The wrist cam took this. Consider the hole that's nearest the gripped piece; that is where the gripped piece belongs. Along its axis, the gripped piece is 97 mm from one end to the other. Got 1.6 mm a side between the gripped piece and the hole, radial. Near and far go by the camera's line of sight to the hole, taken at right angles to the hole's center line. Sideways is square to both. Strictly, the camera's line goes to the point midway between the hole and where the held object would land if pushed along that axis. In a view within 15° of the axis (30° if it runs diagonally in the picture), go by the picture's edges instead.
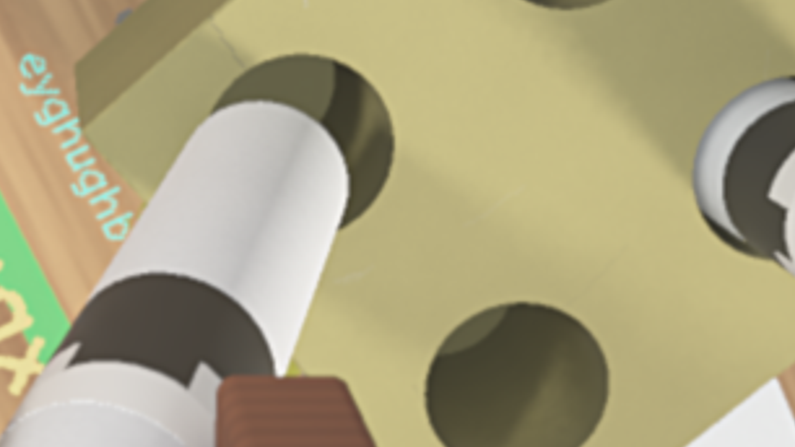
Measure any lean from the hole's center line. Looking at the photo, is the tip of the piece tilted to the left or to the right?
To the right.
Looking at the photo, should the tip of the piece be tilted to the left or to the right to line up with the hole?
To the left.
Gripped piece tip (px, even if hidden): (264, 178)
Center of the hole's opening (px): (298, 148)
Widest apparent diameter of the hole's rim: 193 px
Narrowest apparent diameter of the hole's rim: 184 px
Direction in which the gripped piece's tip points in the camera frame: [0.29, -0.35, 0.89]
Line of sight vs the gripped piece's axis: 23 deg
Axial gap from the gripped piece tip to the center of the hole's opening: 4 mm
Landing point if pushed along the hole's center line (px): (259, 169)
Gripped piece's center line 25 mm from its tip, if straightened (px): (295, 238)
